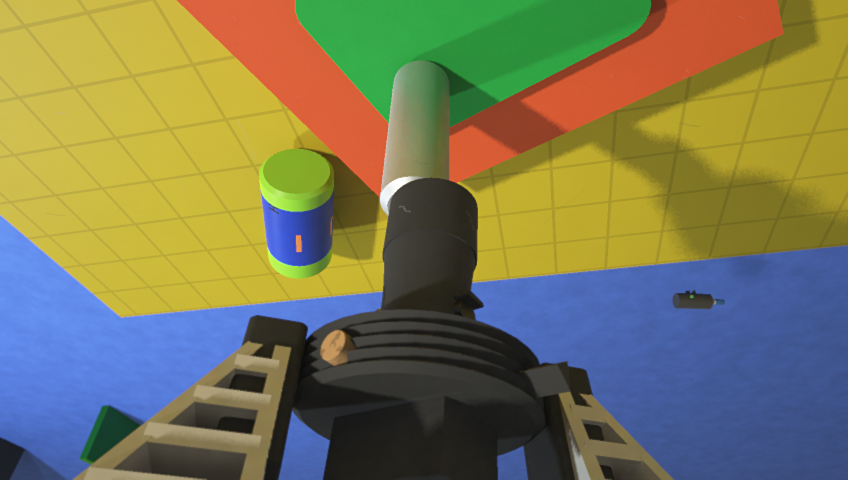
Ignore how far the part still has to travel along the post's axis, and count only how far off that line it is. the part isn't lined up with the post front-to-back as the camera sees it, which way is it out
forward, toward the camera
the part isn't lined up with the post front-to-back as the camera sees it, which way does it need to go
back, away from the camera
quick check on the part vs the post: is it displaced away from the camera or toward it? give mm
toward the camera, 0.7 mm
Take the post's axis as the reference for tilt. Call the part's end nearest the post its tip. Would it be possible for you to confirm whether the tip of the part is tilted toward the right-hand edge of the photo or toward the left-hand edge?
It is tilted toward the right-hand edge.
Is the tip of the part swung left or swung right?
It's swung right.
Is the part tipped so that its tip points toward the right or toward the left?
Its tip points toward the right.
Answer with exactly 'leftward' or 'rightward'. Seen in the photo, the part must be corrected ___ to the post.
leftward
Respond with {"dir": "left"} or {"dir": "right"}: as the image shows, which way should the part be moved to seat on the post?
{"dir": "left"}
